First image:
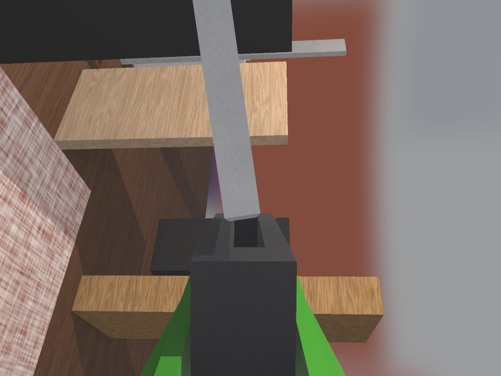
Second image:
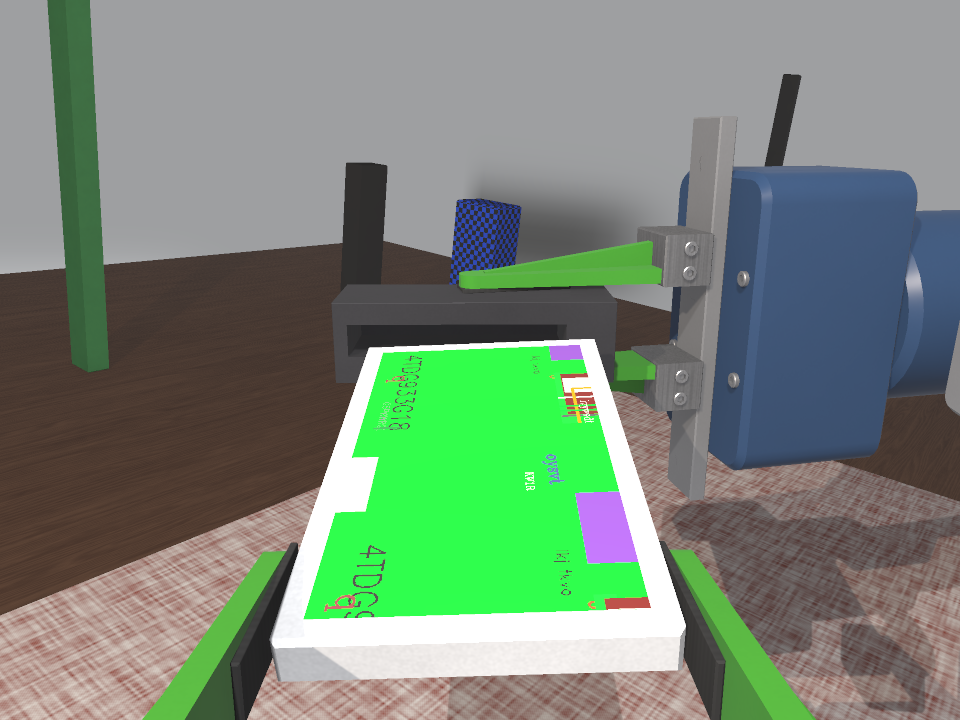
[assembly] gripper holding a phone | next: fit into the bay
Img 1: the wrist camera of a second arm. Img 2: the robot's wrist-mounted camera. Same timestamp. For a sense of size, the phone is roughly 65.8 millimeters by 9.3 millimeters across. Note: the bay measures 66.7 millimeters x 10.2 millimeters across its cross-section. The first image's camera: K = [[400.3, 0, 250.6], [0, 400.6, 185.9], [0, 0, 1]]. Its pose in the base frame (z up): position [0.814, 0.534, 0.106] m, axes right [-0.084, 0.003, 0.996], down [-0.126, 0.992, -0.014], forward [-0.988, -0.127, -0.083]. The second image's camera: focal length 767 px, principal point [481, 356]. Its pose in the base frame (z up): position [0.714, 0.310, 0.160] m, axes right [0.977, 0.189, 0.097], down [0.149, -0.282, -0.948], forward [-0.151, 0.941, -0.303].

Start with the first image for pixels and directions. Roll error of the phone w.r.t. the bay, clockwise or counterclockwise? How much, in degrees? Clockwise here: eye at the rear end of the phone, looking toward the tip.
3 degrees counterclockwise

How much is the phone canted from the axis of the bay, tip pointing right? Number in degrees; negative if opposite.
8

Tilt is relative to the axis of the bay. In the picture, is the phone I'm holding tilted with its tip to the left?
No

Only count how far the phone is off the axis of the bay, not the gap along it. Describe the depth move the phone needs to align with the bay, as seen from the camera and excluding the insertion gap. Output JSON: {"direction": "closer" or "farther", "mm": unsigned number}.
{"direction": "farther", "mm": 8}

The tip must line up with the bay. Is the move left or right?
Right

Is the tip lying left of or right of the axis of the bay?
Left

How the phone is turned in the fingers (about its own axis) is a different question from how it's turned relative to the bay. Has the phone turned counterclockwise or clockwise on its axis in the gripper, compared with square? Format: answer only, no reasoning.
Counterclockwise
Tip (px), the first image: [239, 207]
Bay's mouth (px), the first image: [246, 227]
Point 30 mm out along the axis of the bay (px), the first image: [246, 142]
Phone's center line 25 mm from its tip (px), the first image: [228, 133]
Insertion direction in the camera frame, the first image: [-0.01, 1.00, 0.06]
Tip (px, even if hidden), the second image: [481, 356]
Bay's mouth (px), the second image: [456, 340]
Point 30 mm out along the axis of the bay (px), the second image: [453, 370]
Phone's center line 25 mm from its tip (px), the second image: [481, 395]
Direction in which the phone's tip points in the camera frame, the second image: [0.01, -0.42, 0.91]
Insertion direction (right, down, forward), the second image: [0.00, -0.28, 0.96]
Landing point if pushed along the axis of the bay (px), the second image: [481, 348]
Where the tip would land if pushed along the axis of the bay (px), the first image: [238, 230]

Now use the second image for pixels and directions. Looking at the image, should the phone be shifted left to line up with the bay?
Yes
